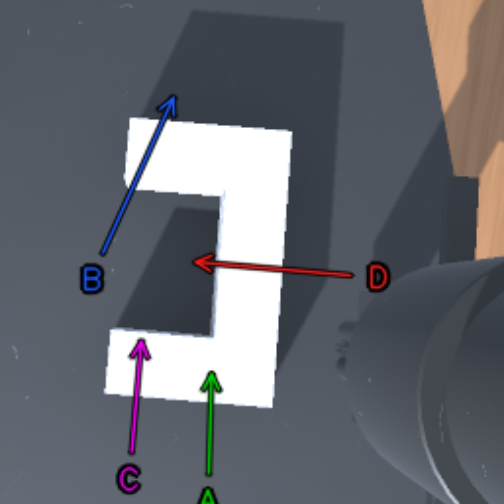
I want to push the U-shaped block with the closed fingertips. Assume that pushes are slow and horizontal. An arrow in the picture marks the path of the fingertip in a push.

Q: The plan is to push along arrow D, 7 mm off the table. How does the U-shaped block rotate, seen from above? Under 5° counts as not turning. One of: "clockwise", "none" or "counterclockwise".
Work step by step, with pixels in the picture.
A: The push goes from (351, 275) to (195, 262).
In the picture, it goes mostly left.
The center of mass is at (213, 263).
The push's line passes through the center of mass.
Pushing left, through the center of mass, slides it with almost no turn.
Answer: none
